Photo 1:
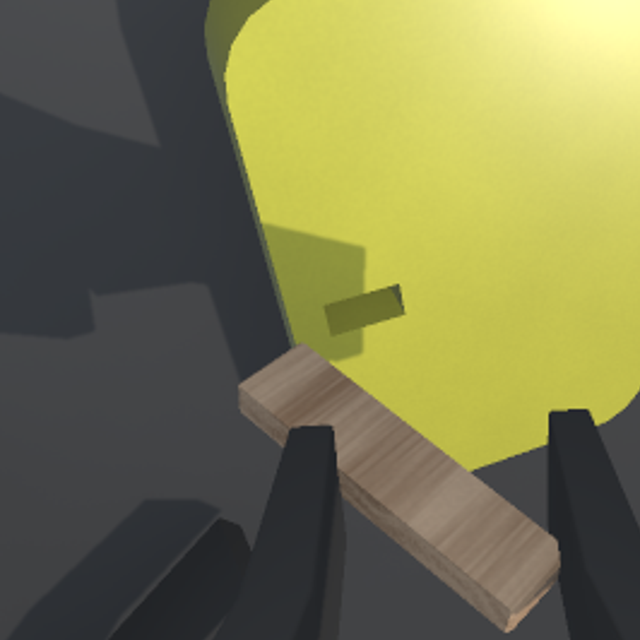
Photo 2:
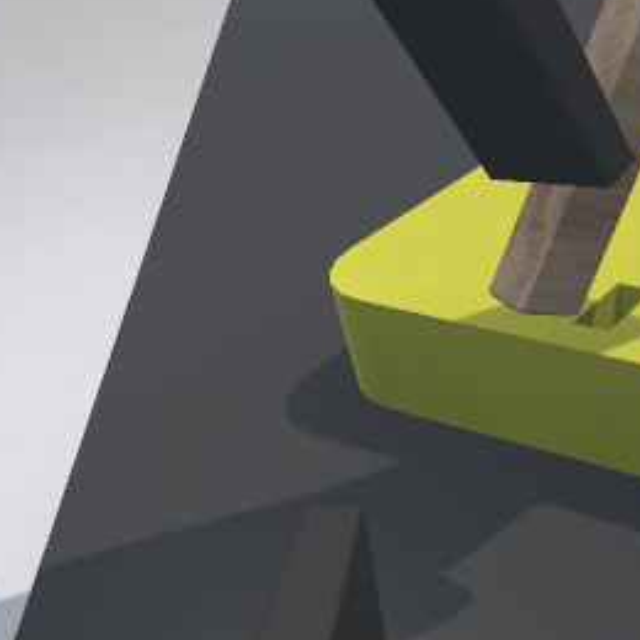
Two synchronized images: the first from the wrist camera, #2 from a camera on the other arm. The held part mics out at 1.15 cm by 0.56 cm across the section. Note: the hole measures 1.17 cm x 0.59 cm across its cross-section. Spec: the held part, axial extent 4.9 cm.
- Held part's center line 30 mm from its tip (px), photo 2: (629, 74)
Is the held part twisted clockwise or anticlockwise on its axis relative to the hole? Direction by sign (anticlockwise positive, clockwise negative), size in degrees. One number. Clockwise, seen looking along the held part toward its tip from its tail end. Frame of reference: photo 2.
-6
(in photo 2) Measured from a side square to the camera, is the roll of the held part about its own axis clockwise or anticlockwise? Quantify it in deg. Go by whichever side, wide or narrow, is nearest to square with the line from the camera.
Clockwise, 34°
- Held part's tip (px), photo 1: (269, 374)
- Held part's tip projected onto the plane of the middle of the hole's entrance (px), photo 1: (258, 340)
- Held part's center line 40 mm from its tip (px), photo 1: (487, 550)
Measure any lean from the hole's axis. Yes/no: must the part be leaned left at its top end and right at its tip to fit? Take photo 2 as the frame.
yes
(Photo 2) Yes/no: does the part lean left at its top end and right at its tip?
no
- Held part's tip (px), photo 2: (533, 307)
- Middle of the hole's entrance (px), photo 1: (365, 310)
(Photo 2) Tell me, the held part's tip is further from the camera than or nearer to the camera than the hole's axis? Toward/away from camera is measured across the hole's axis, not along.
Nearer
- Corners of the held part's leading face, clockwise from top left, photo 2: (493, 296), (545, 300), (571, 316), (520, 314)
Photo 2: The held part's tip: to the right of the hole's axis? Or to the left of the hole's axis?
Left
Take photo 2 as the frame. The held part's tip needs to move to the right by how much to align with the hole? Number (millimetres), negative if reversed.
10.1
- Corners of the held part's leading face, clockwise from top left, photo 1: (239, 383), (297, 344), (297, 365), (240, 404)
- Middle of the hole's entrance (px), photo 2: (613, 306)
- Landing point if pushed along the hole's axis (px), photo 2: (543, 366)
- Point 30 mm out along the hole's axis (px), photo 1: (426, 434)
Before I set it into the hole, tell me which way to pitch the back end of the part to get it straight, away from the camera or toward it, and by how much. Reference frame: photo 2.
Toward the camera by 13°
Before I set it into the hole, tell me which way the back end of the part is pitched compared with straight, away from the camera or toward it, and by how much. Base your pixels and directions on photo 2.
Away from the camera by 13°
